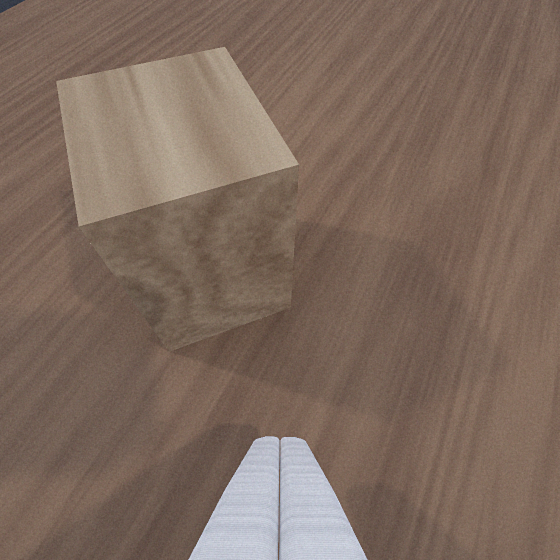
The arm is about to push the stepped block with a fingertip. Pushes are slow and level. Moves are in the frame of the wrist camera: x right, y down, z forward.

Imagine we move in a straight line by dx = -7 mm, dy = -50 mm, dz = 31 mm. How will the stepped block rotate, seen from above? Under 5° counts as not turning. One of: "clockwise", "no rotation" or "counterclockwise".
counterclockwise
